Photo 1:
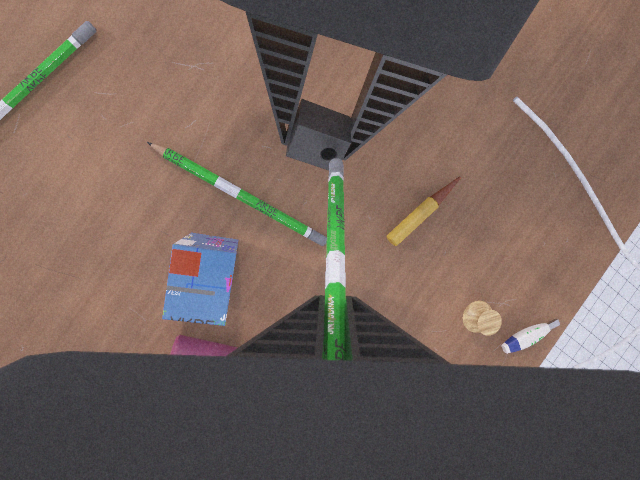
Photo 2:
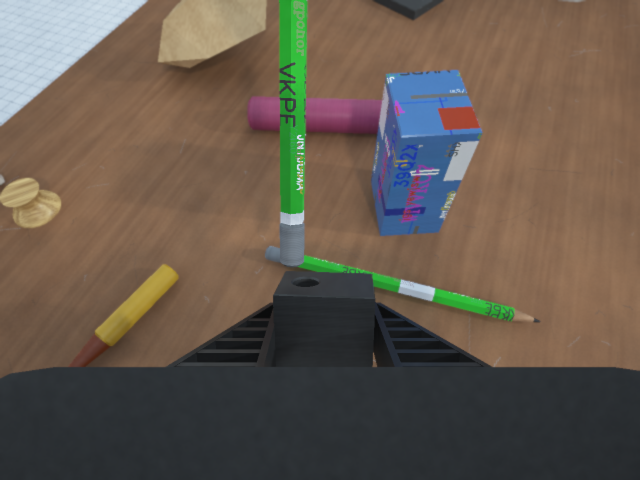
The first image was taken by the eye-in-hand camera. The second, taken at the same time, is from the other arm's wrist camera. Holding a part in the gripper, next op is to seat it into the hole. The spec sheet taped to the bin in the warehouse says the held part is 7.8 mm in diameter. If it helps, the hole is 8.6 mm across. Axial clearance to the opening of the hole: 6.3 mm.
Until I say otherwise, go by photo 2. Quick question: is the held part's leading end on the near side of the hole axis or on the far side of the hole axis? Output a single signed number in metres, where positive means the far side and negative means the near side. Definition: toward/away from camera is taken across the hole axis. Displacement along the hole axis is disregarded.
-0.0001
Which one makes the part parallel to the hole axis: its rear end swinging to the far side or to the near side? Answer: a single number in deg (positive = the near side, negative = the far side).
-6
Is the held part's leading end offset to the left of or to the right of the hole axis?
left
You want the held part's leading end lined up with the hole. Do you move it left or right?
right
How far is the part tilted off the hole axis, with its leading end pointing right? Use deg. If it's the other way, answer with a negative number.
-1
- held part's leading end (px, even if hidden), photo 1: [336, 163]
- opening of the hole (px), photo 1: [328, 155]
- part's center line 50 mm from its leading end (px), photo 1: [335, 219]
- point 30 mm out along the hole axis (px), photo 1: [327, 190]
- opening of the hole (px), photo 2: [305, 281]
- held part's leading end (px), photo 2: [291, 263]
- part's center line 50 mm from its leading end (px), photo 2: [292, 100]
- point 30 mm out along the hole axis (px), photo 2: [305, 190]
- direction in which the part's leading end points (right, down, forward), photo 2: [-0.03, 0.93, 0.36]
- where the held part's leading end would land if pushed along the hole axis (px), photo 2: [292, 281]
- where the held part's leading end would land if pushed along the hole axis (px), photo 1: [336, 156]
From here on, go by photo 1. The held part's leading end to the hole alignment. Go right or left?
left
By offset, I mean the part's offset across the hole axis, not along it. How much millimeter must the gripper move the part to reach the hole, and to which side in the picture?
4.4 mm to the left
